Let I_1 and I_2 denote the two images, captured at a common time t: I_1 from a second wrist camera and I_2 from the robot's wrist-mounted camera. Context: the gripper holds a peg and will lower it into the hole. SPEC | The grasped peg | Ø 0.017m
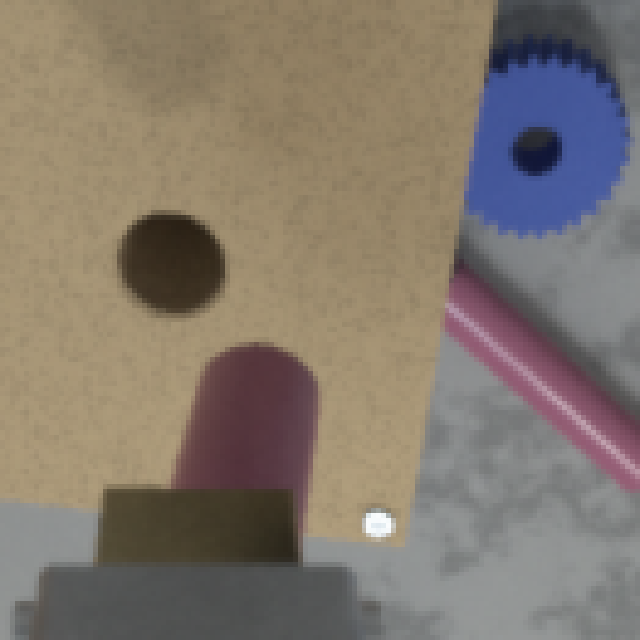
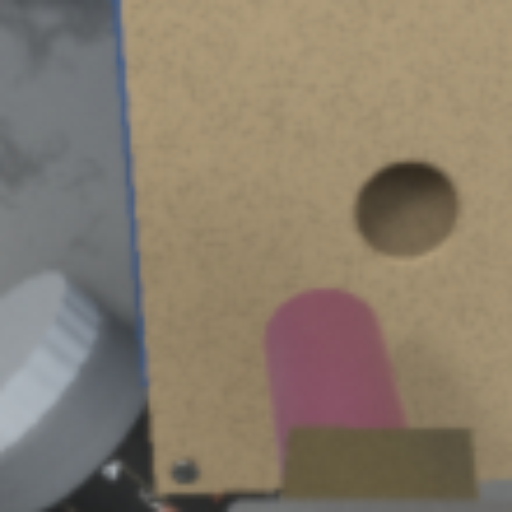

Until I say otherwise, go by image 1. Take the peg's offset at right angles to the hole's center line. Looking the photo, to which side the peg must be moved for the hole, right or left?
Left
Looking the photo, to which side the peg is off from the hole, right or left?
Right
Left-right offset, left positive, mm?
-17.6 mm
